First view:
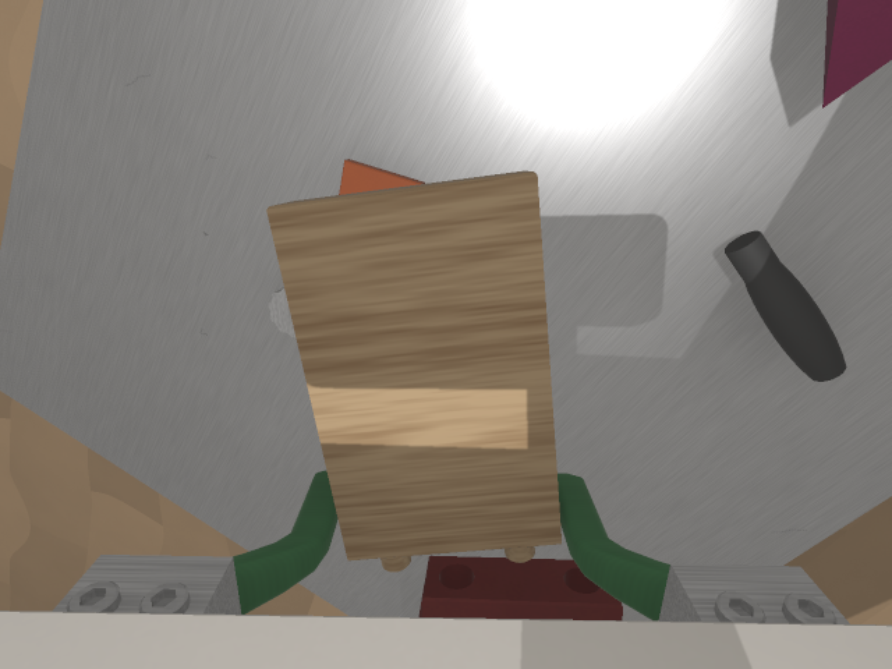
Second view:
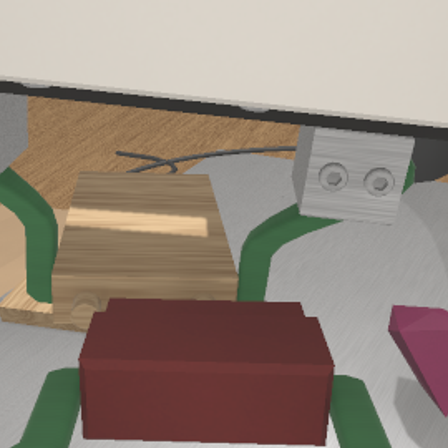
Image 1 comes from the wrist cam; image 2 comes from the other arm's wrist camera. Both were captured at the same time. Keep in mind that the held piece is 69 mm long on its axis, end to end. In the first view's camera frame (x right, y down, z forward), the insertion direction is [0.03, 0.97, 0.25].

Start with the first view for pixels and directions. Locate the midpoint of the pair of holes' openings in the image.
(518, 578)

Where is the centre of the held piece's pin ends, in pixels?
(458, 558)

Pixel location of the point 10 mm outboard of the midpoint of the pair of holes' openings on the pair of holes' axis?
(519, 532)

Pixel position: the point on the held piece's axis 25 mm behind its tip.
(441, 444)

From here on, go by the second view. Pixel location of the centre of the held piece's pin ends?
(145, 319)

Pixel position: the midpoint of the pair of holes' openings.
(204, 327)

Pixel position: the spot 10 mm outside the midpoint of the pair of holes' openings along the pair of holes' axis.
(203, 302)

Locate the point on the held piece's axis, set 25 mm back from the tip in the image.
(144, 259)

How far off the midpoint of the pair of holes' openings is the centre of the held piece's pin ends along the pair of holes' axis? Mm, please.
3 mm

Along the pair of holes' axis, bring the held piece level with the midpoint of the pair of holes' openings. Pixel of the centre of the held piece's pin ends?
(143, 328)

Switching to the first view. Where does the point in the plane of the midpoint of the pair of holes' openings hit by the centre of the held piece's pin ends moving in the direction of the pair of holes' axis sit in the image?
(458, 574)

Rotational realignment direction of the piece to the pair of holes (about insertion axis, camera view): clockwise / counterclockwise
clockwise

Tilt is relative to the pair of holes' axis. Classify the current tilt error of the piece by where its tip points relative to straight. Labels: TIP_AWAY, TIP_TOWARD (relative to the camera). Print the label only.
TIP_AWAY

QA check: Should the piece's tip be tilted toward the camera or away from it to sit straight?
The tip should be tilted 4° toward the camera.

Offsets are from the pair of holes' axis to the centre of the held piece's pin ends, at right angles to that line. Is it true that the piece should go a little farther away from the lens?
No

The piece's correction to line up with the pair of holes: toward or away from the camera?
Toward
